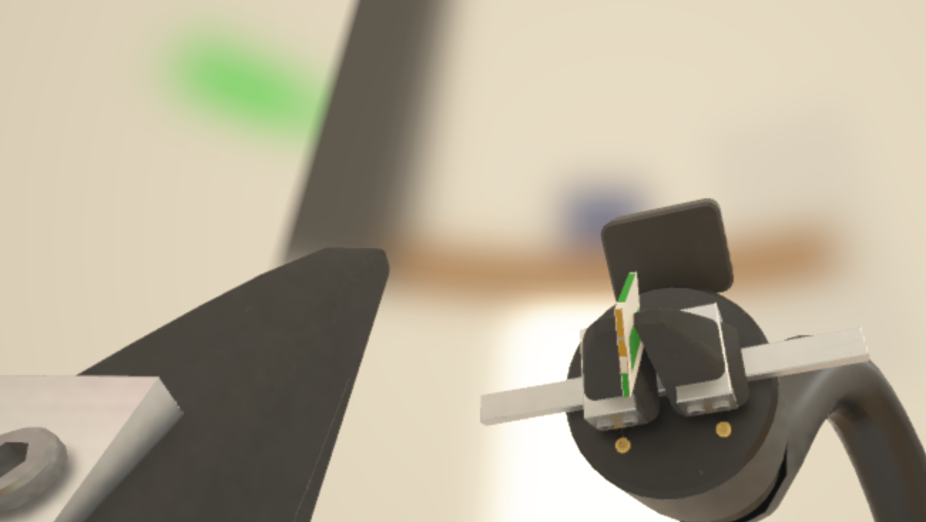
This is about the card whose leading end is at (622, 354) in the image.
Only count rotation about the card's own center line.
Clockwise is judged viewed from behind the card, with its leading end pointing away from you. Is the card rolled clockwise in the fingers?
no
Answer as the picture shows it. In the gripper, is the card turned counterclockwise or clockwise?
clockwise
